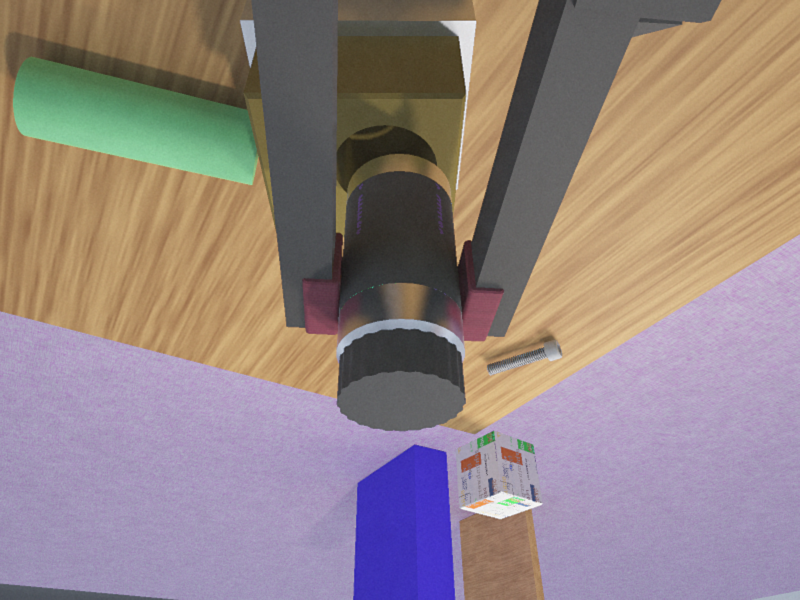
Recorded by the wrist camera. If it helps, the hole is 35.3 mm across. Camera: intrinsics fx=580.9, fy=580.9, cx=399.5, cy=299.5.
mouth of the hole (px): (385, 168)
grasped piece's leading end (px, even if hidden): (398, 191)
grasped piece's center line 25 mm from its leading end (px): (399, 246)
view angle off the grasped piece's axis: 42°
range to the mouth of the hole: 20.3 cm
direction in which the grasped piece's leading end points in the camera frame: [-0.01, -0.79, 0.61]
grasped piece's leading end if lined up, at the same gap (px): (385, 188)
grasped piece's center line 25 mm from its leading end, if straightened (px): (399, 246)
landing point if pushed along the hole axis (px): (398, 172)
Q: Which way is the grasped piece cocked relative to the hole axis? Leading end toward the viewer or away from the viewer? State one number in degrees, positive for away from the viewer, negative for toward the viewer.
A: 0
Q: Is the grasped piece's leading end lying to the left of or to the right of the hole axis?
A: right
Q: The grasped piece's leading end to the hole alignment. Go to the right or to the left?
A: left
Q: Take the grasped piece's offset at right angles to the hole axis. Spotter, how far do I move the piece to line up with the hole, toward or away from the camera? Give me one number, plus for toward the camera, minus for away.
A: +1.4 mm
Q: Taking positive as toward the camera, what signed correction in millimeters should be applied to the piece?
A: +1.4 mm
